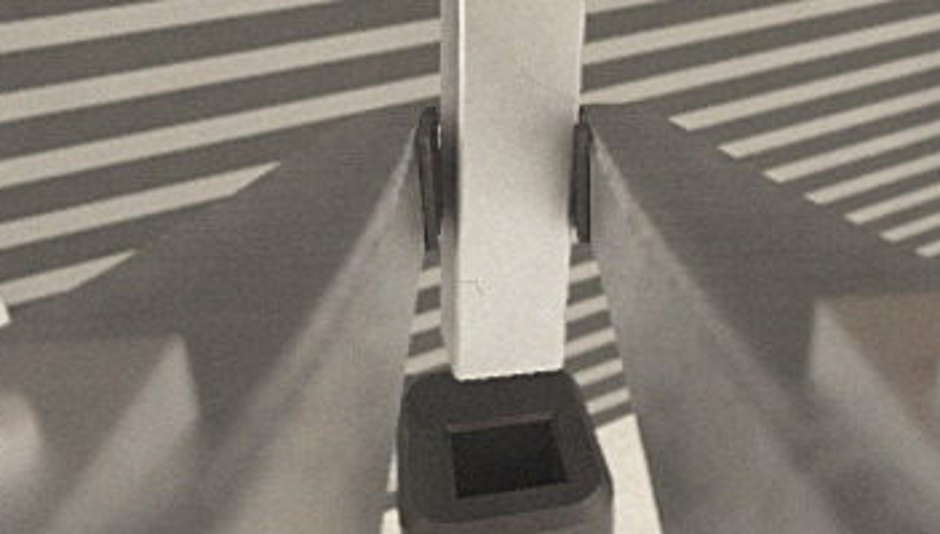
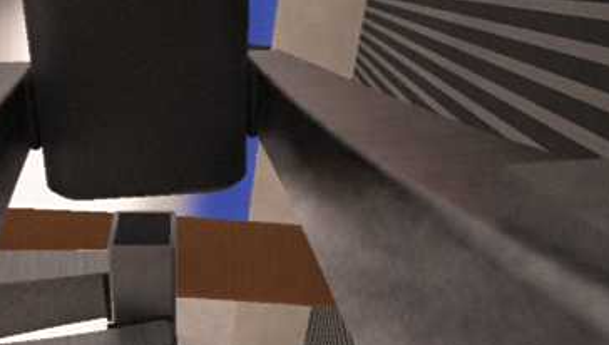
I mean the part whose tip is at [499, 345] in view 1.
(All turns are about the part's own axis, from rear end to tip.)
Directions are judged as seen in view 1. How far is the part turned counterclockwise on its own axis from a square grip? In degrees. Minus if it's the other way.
11
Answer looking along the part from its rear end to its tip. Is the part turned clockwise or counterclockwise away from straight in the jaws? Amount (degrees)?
Counterclockwise, 11°
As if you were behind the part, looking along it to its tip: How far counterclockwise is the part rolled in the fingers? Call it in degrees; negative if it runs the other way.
11
